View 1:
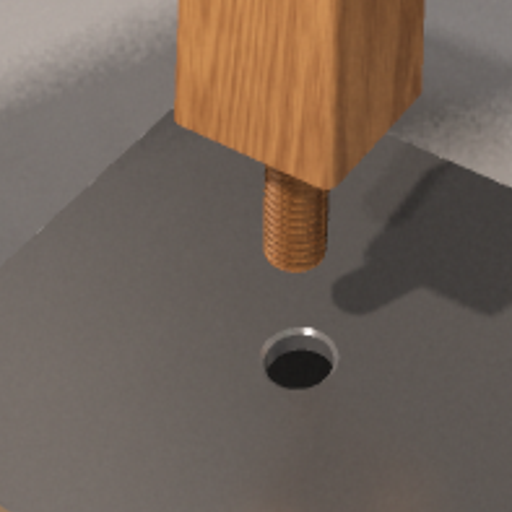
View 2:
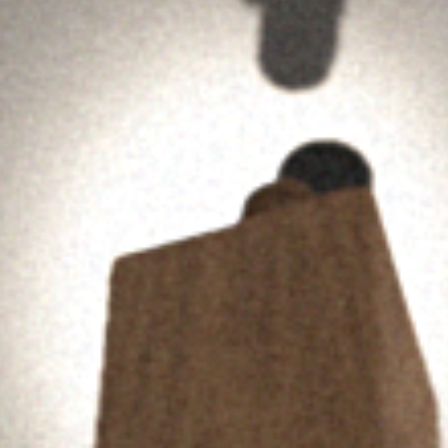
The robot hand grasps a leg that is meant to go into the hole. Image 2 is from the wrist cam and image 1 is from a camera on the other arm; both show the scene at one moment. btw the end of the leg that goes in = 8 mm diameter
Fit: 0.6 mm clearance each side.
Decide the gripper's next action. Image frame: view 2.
Swing the leg's rear end 5° away from the camera, pivoting on its leading end. Shift the leg 0.0041 m right and 0.0038 m away from the camera. Then push it straight in.
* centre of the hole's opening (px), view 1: (298, 358)
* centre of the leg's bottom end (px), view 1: (295, 251)
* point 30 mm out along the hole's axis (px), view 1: (283, 194)
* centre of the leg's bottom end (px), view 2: (279, 216)
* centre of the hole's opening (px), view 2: (324, 183)
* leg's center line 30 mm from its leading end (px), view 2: (277, 380)
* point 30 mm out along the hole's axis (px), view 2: (318, 346)
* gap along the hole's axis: 0.0144 m
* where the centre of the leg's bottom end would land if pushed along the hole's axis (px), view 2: (285, 147)
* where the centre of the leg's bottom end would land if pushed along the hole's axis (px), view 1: (301, 325)

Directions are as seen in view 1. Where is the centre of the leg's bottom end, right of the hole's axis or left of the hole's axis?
right
